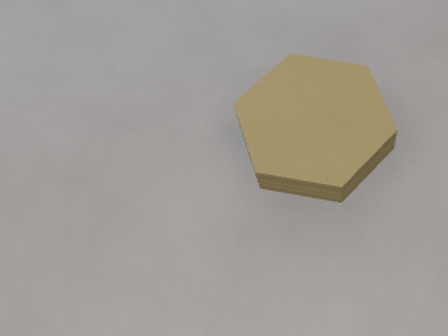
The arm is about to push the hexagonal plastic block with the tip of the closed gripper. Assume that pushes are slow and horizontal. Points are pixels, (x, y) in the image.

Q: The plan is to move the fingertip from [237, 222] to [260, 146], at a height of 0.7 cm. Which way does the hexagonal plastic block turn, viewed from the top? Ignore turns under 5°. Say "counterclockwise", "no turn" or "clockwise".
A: clockwise
